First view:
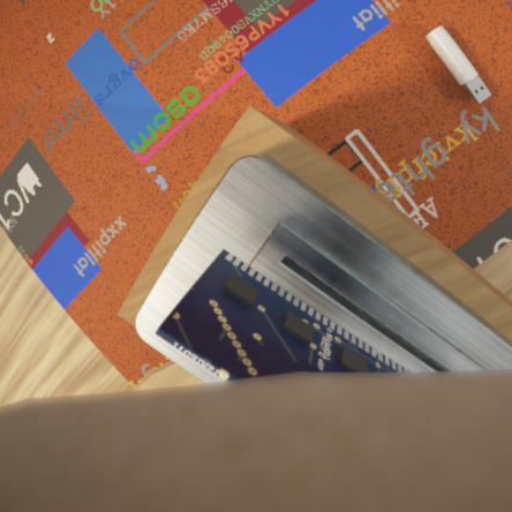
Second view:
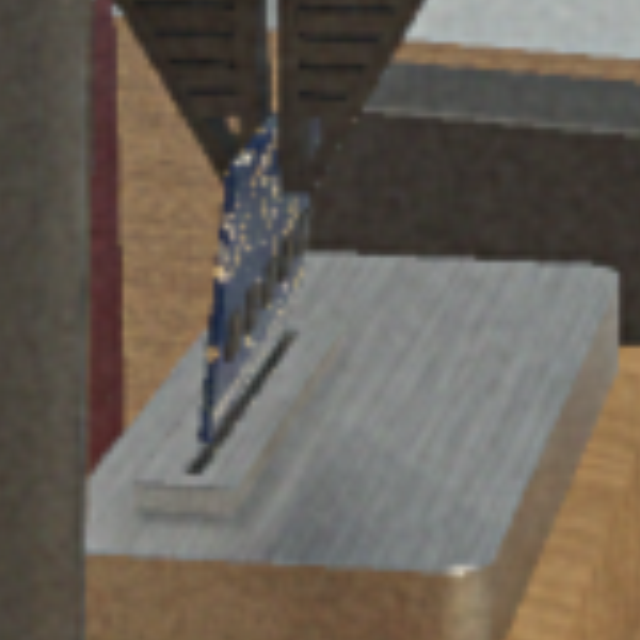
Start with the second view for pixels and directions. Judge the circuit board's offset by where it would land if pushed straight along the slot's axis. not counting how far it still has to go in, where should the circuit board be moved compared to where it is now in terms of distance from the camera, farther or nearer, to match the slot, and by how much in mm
farther, 13.6 mm

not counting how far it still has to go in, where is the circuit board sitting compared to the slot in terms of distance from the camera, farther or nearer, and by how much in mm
nearer, 13.6 mm

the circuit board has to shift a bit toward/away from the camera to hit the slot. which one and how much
away, 13.6 mm

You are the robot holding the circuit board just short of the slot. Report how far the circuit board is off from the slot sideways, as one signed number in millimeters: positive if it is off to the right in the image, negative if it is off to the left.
+0.9 mm

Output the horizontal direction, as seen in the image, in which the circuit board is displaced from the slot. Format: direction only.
right

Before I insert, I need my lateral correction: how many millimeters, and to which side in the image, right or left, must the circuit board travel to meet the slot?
0.9 mm, left

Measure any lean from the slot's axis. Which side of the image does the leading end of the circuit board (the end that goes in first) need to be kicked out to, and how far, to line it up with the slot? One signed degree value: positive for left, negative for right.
-7°

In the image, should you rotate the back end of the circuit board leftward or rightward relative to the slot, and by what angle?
Leftward, 7°
